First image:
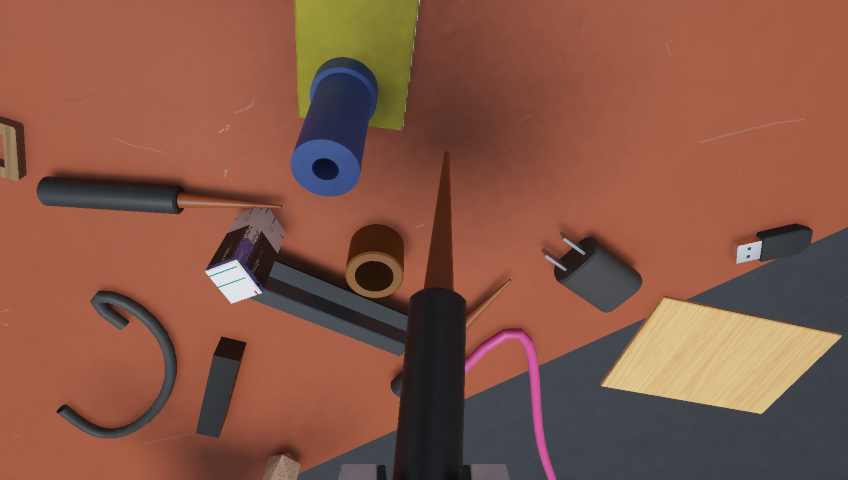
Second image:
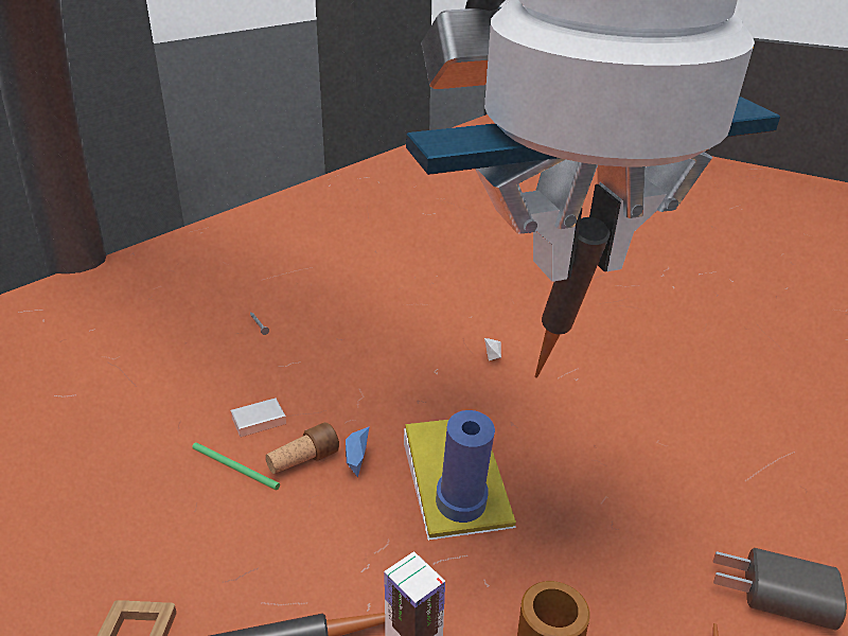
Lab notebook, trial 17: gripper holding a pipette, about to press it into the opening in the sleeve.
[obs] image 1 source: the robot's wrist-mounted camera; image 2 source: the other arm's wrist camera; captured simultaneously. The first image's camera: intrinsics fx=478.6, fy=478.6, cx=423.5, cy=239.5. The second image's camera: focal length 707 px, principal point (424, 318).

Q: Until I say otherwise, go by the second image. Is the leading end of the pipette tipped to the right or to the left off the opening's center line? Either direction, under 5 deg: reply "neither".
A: neither

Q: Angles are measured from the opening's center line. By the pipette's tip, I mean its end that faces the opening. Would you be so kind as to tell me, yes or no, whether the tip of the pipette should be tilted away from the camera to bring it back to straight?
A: No

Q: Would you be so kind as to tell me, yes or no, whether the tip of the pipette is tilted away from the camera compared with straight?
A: Yes

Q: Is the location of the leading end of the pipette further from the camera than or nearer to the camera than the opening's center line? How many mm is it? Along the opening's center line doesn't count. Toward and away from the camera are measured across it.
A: further, 31 mm

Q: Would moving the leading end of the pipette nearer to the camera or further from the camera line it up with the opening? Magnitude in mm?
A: nearer, 31 mm
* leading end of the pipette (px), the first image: (446, 152)
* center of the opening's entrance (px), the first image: (325, 169)
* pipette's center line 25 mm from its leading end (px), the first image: (442, 224)
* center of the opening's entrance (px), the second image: (470, 428)
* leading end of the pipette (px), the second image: (536, 376)
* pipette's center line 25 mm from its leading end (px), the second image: (546, 349)
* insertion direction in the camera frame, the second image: [-0.05, 0.76, 0.65]
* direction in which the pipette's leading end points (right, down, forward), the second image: [-0.06, 0.57, 0.82]
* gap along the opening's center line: 10 mm
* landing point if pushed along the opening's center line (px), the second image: (533, 391)
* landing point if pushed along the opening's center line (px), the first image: (445, 133)
